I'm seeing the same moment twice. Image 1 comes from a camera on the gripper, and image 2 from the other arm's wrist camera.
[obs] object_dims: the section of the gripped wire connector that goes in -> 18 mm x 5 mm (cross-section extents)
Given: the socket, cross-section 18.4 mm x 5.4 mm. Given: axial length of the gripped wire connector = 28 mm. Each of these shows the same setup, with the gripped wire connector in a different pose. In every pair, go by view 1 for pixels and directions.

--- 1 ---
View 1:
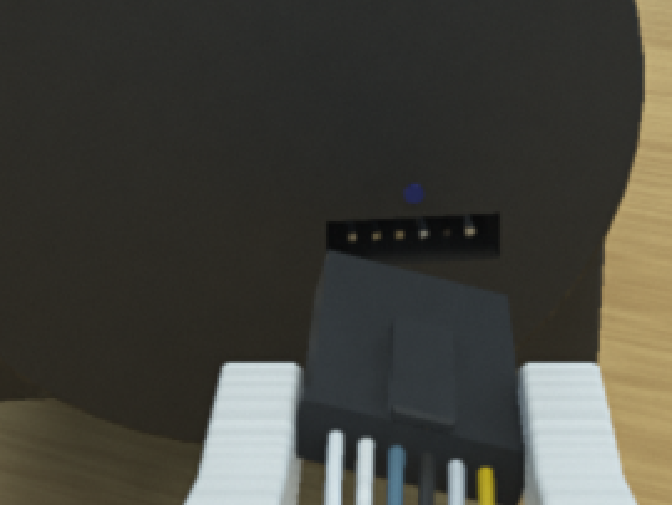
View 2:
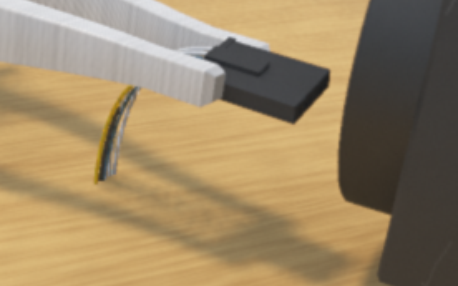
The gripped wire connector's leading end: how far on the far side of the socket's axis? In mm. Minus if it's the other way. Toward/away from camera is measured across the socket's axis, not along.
-0.9
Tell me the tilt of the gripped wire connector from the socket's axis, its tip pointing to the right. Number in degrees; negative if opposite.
+7
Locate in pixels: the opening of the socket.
(413, 240)
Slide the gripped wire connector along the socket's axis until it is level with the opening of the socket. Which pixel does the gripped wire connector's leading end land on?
(396, 237)
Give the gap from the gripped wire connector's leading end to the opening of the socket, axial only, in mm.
12.8 mm

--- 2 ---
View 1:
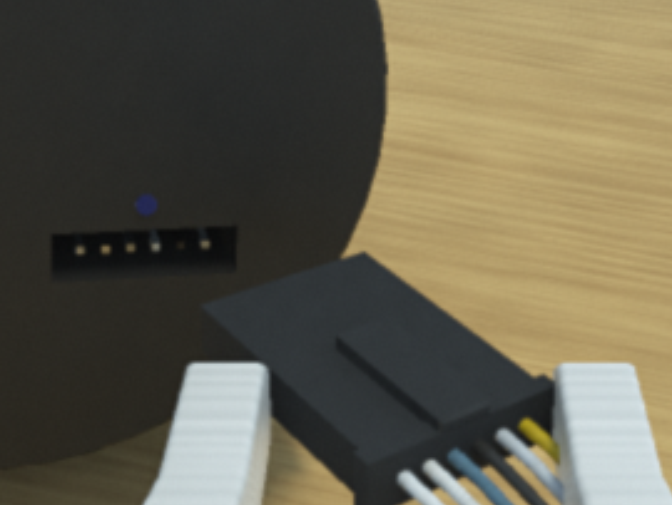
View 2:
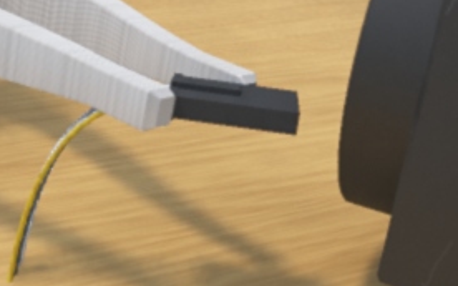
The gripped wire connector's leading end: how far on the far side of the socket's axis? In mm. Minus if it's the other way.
+3.0
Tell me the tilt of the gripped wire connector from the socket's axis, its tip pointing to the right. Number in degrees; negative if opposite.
-18
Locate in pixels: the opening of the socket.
(145, 254)
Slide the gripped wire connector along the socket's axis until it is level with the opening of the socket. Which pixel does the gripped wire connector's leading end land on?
(258, 241)
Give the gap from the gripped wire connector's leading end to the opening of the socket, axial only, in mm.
12.2 mm

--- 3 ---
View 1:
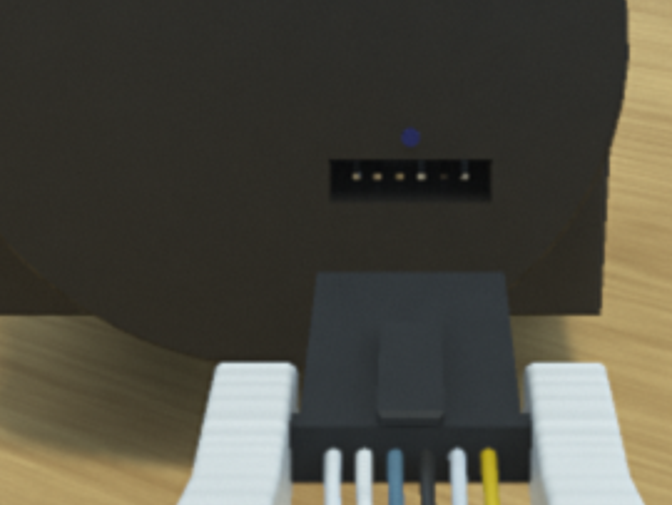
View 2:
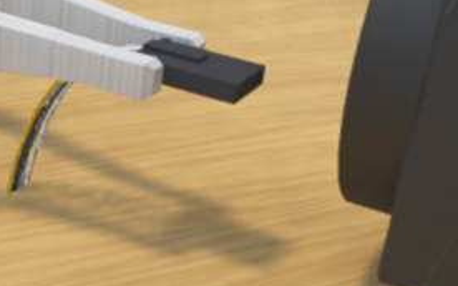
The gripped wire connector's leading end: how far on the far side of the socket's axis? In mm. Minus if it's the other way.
0.0
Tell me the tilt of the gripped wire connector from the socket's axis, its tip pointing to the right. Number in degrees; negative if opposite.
0
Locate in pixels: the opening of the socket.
(410, 181)
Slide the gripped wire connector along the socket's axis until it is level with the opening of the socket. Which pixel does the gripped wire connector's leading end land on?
(410, 181)
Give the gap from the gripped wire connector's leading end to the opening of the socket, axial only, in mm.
27.5 mm
